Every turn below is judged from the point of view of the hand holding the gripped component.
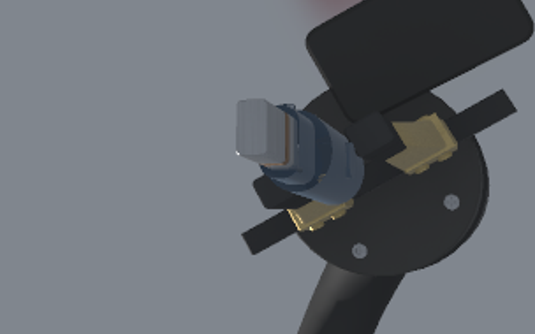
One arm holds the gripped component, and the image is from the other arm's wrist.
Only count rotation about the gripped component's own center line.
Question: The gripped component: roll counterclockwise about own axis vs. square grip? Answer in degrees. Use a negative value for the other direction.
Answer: 28

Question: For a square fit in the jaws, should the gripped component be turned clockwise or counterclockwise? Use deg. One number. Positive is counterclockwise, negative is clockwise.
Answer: -28
